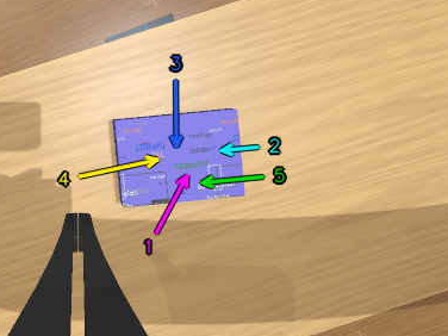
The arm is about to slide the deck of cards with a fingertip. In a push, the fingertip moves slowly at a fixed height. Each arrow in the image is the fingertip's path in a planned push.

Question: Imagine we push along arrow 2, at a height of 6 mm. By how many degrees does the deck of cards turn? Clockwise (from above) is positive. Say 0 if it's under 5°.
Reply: 0
